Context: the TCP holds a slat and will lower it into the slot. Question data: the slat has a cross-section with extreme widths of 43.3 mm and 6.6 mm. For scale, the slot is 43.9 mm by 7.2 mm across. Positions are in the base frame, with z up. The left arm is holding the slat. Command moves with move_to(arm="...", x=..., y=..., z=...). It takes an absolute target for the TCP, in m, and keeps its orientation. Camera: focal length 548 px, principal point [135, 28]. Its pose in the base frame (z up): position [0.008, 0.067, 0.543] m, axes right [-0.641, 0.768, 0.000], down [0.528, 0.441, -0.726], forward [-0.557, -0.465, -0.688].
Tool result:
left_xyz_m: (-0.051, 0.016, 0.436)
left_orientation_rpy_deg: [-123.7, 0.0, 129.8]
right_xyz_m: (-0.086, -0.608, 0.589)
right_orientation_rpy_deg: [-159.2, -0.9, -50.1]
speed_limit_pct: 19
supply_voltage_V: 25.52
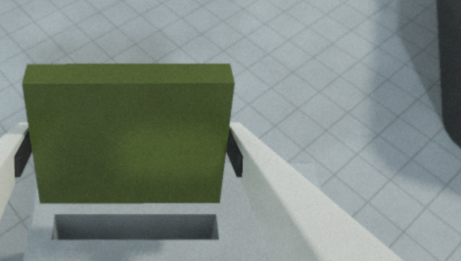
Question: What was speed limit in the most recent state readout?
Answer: 19%
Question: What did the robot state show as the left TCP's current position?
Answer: (-0.051, 0.016, 0.436)
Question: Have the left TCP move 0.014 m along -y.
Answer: move_to(arm="left", x=-0.051, y=0.002, z=0.436)
